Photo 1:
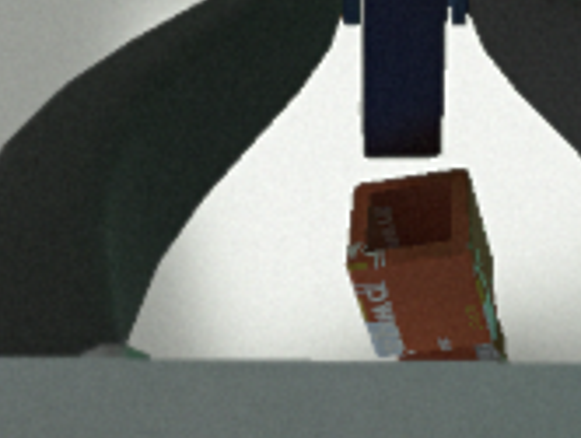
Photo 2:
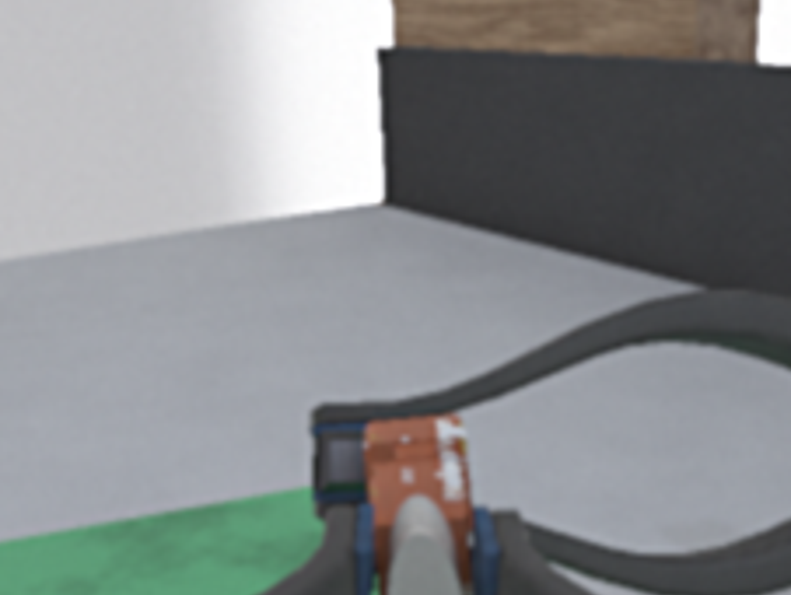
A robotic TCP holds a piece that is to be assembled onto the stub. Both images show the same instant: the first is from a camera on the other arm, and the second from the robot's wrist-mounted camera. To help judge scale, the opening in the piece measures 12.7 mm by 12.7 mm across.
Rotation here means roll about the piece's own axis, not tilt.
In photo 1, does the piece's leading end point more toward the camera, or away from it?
toward

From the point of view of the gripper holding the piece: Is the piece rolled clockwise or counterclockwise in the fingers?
counterclockwise

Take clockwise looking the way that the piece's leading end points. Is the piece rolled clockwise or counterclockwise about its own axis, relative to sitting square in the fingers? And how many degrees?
6° counterclockwise

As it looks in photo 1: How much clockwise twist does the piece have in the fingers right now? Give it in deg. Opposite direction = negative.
+6
